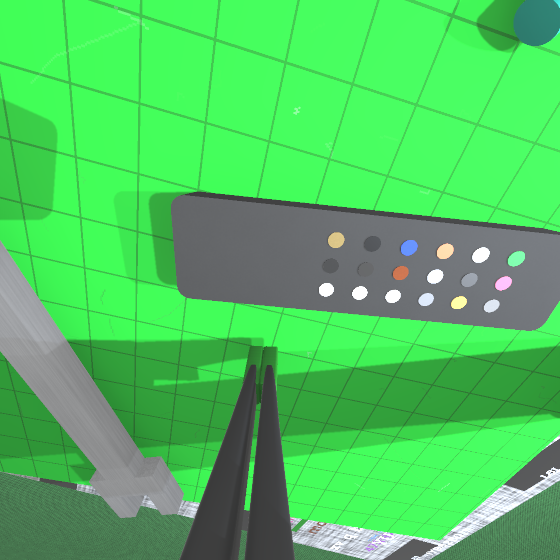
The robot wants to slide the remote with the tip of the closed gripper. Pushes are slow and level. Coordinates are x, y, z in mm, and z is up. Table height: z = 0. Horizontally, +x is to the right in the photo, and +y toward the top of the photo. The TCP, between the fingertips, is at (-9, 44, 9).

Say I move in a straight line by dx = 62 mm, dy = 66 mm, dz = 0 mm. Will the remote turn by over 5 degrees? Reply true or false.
false

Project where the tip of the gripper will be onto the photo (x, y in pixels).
(389, 249)

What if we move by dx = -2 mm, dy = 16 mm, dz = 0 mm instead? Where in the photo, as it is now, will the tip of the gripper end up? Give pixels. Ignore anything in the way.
(259, 333)

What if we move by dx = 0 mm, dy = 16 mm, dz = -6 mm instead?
(264, 326)

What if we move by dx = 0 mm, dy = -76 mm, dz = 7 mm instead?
(266, 447)

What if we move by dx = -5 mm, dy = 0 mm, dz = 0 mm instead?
(256, 355)

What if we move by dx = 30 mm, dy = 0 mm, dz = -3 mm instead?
(314, 353)
